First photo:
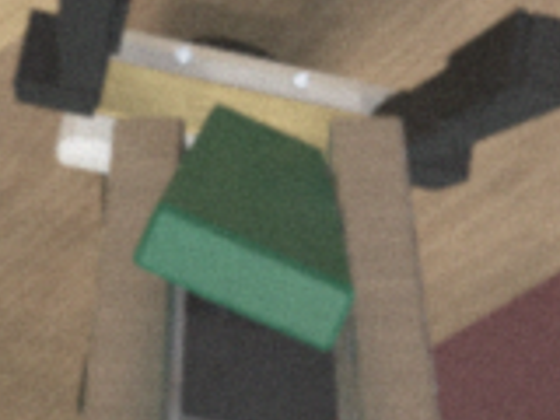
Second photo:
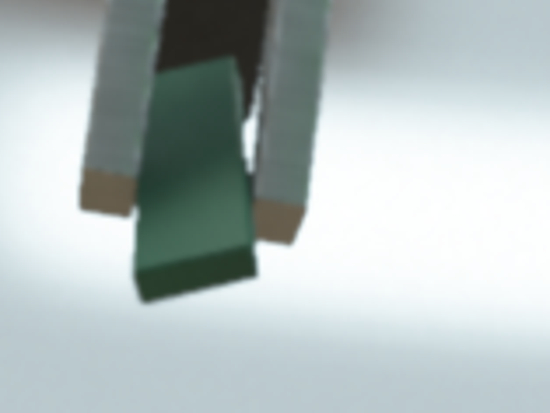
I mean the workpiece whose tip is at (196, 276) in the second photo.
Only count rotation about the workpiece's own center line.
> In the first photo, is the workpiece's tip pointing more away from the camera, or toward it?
Away
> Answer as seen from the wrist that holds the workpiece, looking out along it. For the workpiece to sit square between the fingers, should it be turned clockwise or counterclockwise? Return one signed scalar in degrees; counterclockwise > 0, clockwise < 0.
24
